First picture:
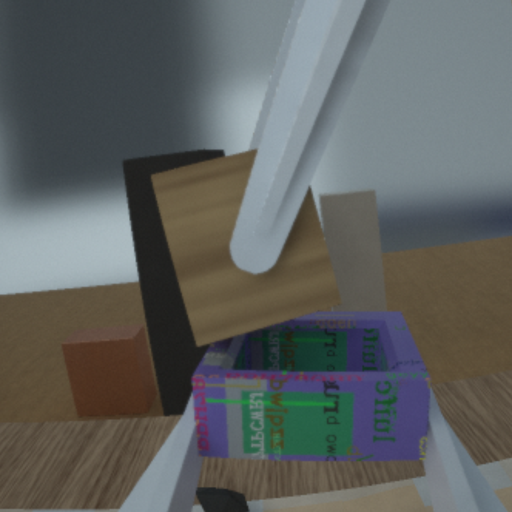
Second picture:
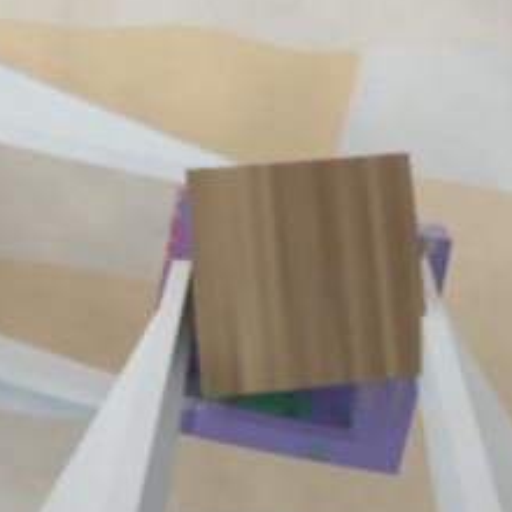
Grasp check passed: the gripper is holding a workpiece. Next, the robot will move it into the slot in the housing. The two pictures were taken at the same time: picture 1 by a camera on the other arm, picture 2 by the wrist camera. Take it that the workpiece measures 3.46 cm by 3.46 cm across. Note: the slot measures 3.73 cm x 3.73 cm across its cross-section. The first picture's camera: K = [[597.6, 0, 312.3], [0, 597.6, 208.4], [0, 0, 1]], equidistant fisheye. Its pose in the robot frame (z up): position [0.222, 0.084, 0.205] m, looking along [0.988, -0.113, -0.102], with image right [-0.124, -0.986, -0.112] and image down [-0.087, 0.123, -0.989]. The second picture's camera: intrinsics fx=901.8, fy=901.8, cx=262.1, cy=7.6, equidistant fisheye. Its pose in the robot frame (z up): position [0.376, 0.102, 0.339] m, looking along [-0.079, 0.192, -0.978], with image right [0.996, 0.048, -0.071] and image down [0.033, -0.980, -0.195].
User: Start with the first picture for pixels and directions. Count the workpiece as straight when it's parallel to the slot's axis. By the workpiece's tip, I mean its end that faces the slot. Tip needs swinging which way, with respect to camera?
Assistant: Away from the camera.

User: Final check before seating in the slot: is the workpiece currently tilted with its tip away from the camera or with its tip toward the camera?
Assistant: It is tilted with its tip 7° toward the camera.

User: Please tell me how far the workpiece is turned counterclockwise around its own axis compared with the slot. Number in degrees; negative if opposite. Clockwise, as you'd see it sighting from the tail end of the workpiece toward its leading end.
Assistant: +16

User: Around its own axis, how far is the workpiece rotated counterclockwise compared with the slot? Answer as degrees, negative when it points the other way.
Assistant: +16

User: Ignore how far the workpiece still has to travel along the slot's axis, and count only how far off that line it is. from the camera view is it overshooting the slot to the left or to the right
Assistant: to the left

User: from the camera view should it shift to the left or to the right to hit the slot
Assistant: to the right

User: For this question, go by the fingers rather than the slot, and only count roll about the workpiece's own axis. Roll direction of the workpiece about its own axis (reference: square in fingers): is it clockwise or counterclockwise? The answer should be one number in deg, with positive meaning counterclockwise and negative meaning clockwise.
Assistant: +5

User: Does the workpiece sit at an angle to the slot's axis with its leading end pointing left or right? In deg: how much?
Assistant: 15° right

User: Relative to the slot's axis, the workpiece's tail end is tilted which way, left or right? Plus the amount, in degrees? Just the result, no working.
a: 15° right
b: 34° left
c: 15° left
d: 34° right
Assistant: c
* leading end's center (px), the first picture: (260, 316)
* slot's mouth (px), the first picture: (312, 342)
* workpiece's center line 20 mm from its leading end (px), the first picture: (239, 241)
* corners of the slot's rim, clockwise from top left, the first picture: (248, 320), (378, 322), (392, 368), (228, 366)
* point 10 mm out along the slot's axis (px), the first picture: (312, 305)
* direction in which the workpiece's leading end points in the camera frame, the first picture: [0.26, 0.97, 0.00]
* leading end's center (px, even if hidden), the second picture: (287, 280)
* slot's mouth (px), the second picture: (280, 335)
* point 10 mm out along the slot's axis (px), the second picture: (276, 349)
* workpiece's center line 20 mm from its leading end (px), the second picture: (296, 277)
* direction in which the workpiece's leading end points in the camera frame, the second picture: [-0.05, 0.32, 0.95]
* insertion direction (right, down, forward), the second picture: [0.09, 0.08, 0.99]
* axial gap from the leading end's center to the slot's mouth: 6.8 mm
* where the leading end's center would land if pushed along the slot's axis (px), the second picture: (289, 273)
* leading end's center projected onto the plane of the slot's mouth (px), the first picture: (260, 342)

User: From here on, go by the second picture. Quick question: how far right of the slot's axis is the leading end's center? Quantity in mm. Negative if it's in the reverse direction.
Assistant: +1.8

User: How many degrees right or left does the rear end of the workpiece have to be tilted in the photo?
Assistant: 8° left.

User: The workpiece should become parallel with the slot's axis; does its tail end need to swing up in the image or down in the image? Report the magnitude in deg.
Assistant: 14° down

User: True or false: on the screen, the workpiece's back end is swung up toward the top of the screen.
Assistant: True
